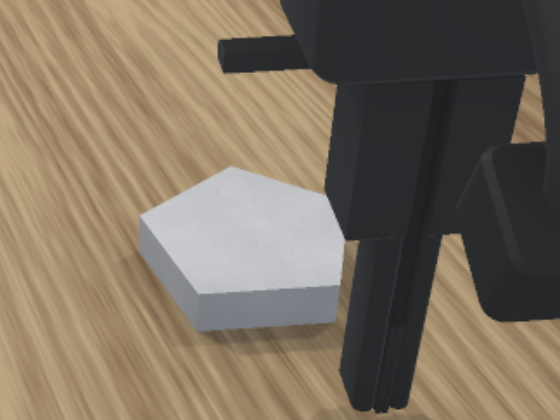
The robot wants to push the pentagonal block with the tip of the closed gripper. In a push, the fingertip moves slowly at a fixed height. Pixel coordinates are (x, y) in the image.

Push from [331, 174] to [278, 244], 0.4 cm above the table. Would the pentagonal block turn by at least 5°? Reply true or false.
true
